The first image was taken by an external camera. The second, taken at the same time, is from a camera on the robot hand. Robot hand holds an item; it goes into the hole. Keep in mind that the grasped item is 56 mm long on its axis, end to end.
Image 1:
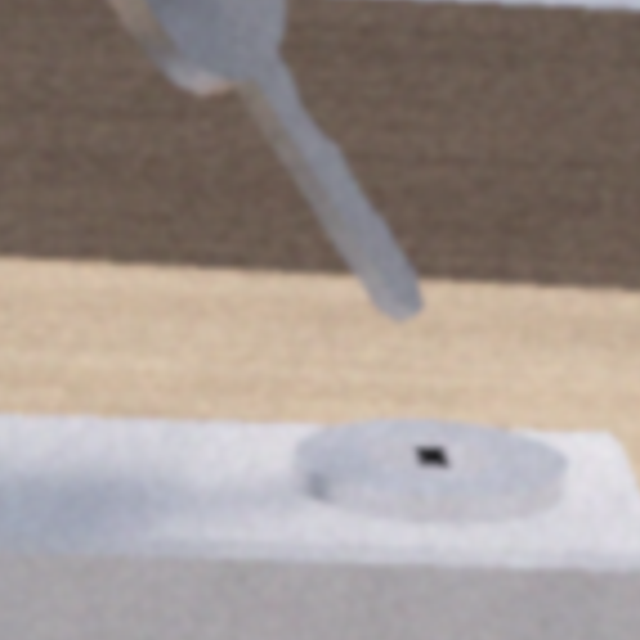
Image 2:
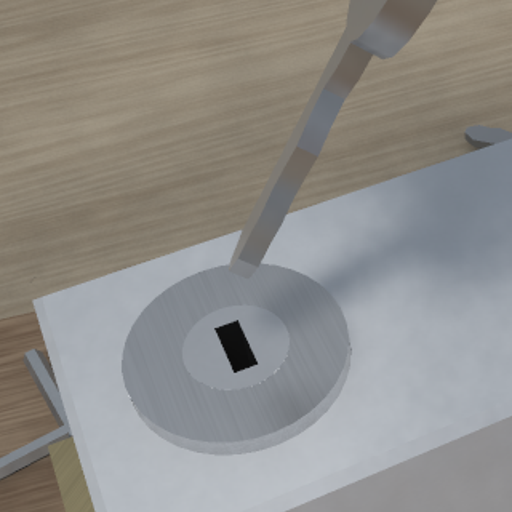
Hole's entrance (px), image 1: (431, 457)
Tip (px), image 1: (412, 314)
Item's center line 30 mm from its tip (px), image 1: (250, 58)
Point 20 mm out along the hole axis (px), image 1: (442, 254)
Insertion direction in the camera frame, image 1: [-0.05, 0.99, 0.09]
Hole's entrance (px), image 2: (236, 346)
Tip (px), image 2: (239, 270)
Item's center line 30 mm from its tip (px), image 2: (367, 26)
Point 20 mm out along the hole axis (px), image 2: (201, 228)
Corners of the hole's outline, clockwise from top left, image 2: (214, 328), (238, 320), (258, 364), (234, 373)
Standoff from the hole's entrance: 13.7 mm
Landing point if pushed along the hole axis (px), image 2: (259, 347)
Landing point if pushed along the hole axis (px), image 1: (405, 452)

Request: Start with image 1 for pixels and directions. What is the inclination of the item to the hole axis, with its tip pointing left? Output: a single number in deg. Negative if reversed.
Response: -34

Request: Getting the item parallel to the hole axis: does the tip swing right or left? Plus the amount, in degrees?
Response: Left, 34°

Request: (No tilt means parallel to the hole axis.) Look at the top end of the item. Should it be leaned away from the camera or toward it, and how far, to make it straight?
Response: Away from the camera, 5 degrees

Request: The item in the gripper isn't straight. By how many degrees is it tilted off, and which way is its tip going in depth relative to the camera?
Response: 5°, tip away from the camera

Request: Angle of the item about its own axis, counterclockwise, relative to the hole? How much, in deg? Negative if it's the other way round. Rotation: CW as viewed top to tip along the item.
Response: -26

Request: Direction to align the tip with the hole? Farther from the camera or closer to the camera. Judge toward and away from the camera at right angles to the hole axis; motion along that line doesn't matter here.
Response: Closer

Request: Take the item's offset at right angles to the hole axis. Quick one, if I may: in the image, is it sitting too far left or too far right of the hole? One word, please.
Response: left

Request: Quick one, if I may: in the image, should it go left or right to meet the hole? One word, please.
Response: right

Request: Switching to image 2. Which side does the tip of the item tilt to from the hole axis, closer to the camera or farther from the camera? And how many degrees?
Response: Closer, 6°

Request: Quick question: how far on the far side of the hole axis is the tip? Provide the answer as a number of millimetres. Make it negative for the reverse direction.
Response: -1.0

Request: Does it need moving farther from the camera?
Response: Yes.
